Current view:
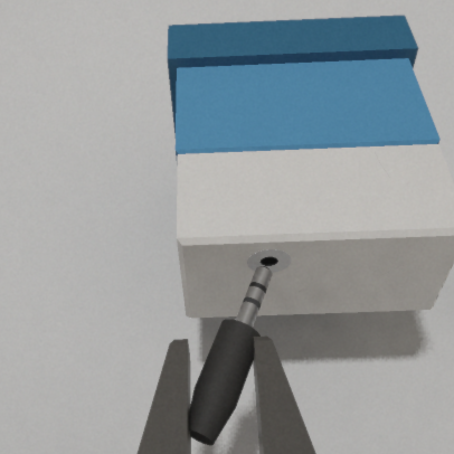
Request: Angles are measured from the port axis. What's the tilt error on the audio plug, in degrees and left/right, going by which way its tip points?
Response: 24° right

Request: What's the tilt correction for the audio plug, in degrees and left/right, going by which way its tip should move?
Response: 24° left

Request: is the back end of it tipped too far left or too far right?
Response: left

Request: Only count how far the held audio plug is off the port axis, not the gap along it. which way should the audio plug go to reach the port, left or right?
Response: right
